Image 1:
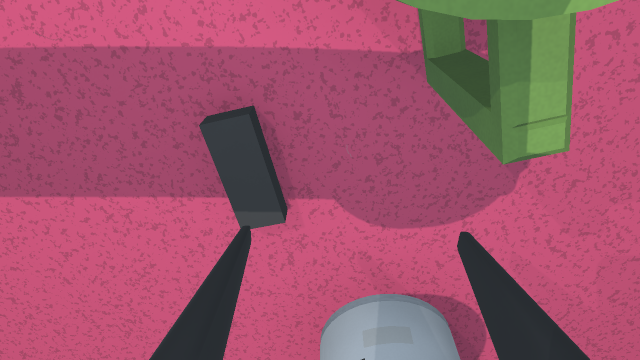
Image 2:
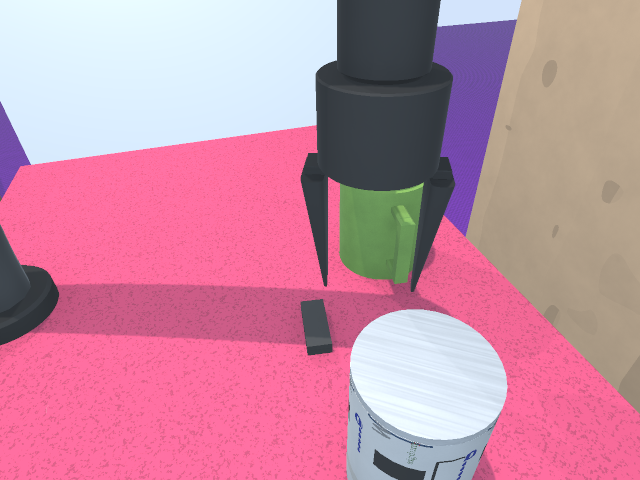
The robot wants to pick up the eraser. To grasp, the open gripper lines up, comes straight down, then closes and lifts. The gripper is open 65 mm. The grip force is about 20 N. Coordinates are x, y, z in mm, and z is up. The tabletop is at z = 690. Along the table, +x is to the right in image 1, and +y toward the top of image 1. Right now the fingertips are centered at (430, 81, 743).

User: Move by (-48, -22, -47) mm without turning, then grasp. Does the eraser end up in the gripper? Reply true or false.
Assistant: true

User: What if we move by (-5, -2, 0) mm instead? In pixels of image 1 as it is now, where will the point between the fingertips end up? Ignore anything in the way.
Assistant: (337, 240)

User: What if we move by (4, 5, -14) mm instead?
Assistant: (365, 199)

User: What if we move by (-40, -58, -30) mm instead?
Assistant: (257, 299)

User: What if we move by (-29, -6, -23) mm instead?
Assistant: (271, 210)

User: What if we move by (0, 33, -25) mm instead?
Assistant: (354, 108)

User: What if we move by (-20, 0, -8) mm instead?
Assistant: (291, 220)

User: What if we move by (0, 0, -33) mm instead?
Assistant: (350, 186)
